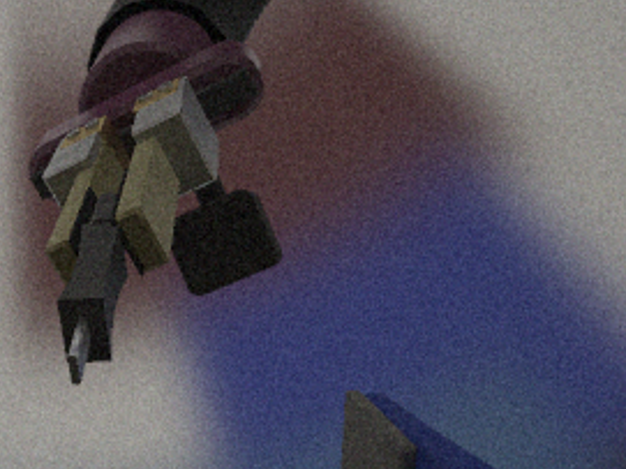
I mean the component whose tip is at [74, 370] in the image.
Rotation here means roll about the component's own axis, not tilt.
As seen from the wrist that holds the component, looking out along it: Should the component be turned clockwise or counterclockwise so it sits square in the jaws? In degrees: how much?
21.7° clockwise
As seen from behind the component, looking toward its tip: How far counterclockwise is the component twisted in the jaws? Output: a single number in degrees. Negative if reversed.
21.7
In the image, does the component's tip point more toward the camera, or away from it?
toward
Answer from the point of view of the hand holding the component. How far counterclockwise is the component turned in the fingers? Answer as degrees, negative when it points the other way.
21.7
